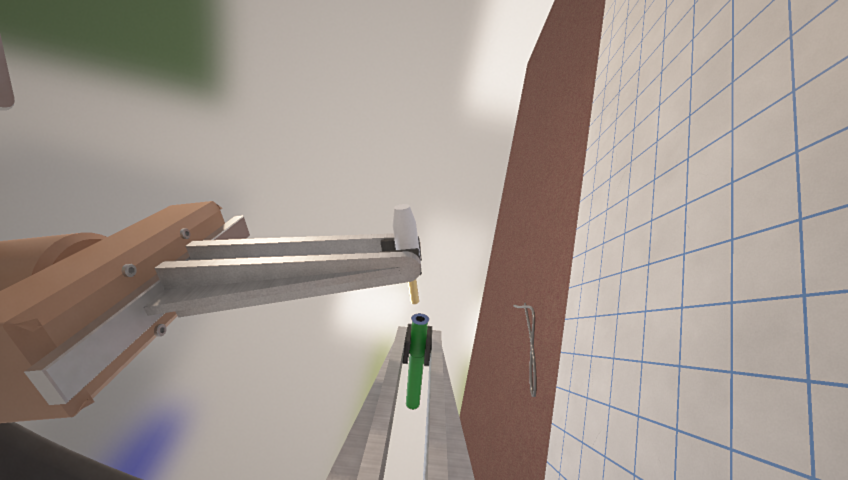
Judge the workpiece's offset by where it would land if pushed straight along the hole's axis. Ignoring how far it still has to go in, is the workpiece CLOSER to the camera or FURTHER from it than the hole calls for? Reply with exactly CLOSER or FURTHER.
FURTHER
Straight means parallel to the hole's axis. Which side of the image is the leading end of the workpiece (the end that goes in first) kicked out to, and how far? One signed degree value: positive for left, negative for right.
-10.4°
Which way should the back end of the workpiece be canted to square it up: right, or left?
It should be canted right.
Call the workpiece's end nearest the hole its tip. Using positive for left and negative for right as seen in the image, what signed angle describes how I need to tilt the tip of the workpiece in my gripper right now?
10.4°
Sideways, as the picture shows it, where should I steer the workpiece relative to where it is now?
Further right
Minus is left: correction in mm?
3 mm
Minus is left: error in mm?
-3 mm
